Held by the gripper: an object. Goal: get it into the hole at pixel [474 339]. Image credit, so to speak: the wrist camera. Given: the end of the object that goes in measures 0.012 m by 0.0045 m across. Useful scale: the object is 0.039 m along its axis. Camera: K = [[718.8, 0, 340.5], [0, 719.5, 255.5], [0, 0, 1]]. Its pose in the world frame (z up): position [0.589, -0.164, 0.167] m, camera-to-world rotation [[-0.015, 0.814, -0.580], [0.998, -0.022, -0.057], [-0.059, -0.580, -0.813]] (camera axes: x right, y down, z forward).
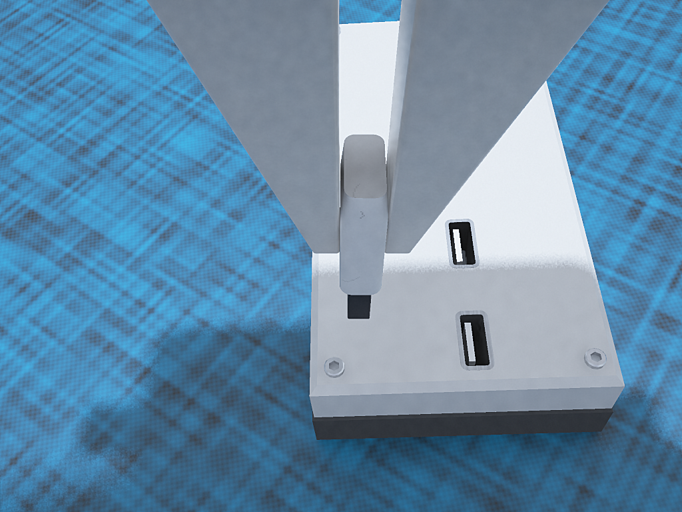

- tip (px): [358, 294]
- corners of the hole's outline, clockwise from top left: [459, 315], [482, 314], [490, 365], [465, 366]
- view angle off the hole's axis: 29°
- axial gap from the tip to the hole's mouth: 14 mm
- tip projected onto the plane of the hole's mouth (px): [360, 328]

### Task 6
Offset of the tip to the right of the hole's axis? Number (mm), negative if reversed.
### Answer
-25

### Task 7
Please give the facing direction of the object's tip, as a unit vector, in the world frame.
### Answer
[0.01, -0.07, -1.00]

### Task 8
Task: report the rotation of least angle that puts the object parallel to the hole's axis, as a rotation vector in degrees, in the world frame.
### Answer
[4, 1, 0]

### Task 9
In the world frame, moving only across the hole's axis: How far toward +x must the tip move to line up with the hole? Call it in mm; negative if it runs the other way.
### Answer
3

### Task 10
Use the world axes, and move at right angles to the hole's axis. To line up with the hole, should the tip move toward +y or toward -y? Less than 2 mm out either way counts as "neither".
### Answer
+y

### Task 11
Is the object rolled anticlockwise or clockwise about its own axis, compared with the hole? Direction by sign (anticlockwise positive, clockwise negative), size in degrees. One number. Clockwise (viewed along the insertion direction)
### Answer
0

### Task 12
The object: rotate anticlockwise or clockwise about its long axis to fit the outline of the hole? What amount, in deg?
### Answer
0°

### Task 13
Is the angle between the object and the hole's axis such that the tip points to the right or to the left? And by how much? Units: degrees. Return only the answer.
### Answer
4° left
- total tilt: 4°
